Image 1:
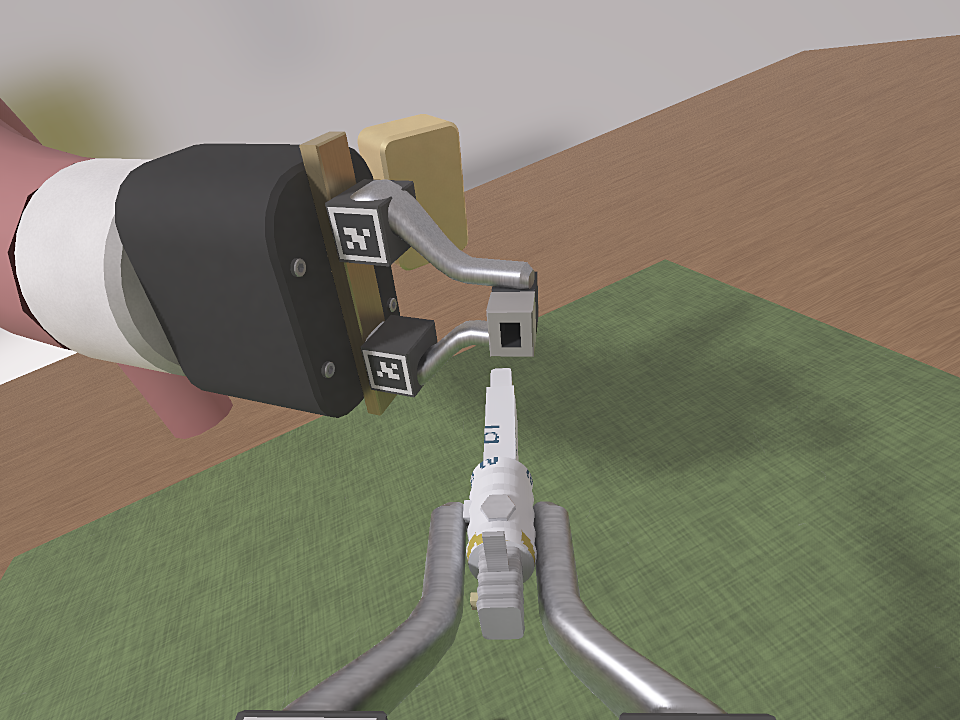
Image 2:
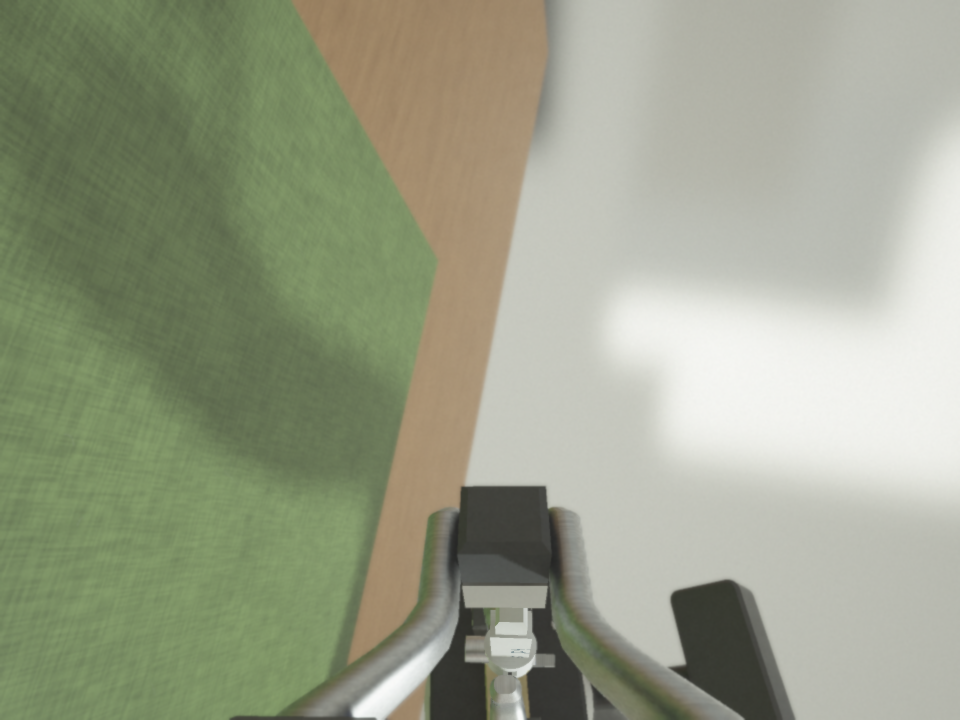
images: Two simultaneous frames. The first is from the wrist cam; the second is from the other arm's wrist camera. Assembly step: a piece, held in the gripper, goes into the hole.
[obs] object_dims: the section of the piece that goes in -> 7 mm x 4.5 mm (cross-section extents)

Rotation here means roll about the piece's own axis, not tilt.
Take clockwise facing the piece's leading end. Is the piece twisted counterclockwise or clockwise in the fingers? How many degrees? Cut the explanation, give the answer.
5° clockwise
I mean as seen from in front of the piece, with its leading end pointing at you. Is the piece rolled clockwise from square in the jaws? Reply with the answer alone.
Yes
